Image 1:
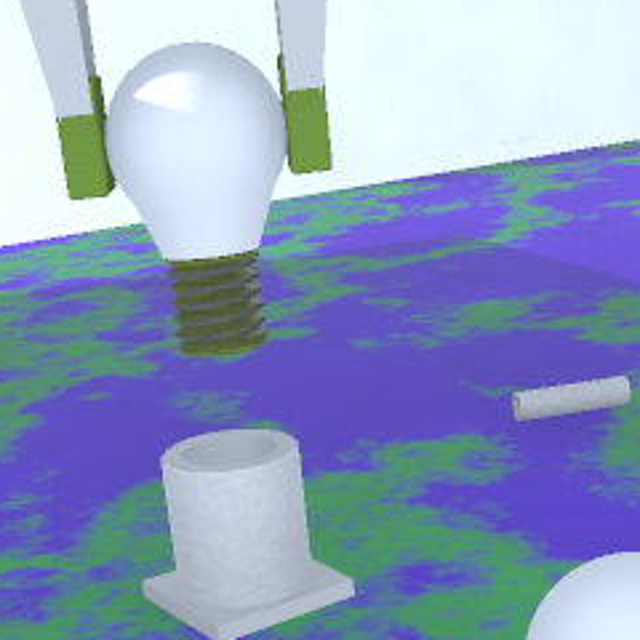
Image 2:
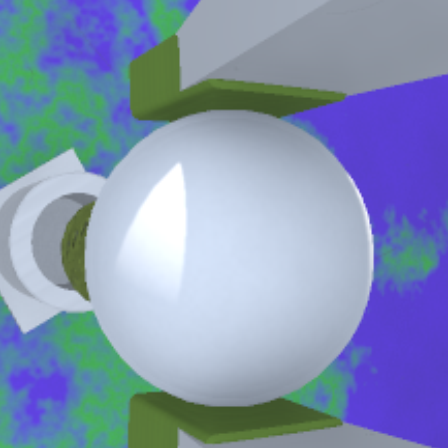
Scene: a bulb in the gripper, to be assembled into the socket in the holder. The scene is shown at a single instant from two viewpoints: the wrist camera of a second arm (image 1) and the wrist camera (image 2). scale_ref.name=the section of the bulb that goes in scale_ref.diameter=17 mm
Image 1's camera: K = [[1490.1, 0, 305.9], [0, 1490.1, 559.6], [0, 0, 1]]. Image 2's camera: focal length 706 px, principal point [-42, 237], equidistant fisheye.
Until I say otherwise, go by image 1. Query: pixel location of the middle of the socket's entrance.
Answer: [229, 449]
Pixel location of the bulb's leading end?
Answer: [223, 347]
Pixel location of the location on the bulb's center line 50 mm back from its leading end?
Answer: [185, 53]
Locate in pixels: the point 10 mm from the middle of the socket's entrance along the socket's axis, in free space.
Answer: [222, 397]
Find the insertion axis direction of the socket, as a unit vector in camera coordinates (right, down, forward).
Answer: [0.10, 0.92, 0.38]
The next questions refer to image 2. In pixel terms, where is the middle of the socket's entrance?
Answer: [79, 242]
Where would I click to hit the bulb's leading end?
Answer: [110, 251]
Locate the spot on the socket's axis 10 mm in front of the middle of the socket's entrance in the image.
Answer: [94, 242]
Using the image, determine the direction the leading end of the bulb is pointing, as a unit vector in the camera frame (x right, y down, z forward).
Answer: [-0.14, 0.00, 0.99]
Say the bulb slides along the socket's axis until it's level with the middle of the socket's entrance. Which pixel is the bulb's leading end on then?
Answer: [79, 249]
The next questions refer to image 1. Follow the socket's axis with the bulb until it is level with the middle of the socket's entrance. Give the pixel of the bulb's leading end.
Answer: [236, 448]
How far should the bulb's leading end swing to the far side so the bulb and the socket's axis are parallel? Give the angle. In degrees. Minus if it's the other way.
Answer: 3
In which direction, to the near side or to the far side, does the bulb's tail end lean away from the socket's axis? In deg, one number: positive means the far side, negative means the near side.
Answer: 3
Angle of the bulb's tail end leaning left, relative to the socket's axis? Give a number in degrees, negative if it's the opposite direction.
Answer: 0
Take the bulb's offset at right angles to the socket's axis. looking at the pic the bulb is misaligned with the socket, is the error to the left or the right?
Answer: to the right
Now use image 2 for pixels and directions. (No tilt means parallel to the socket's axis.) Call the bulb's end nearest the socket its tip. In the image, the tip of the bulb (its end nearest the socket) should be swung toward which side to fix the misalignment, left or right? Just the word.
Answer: right
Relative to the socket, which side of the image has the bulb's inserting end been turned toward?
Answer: Left
